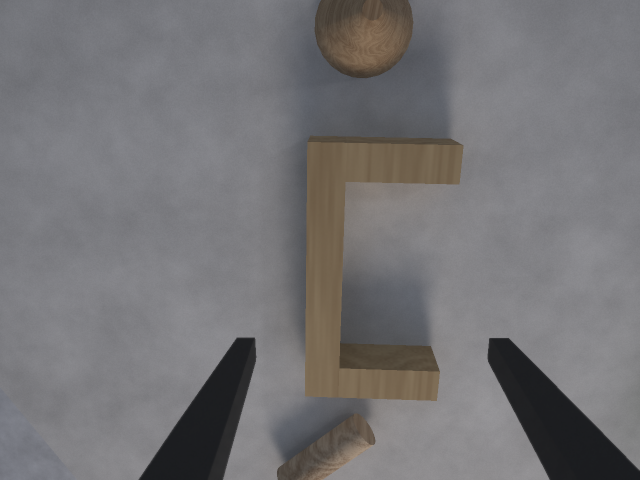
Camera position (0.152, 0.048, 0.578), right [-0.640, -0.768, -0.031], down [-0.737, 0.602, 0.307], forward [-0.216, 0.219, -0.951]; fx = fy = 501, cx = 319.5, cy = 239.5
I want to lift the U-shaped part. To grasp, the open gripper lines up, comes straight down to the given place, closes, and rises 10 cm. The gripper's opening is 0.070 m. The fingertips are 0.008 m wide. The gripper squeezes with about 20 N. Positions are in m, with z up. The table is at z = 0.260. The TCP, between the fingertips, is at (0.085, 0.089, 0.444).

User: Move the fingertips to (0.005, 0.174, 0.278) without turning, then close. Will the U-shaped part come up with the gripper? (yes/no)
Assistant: no

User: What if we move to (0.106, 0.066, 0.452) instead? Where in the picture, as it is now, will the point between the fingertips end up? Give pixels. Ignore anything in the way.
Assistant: (391, 262)

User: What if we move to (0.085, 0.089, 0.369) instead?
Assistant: (360, 261)

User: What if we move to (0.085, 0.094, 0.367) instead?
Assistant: (351, 266)

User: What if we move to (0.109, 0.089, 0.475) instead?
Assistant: (317, 346)
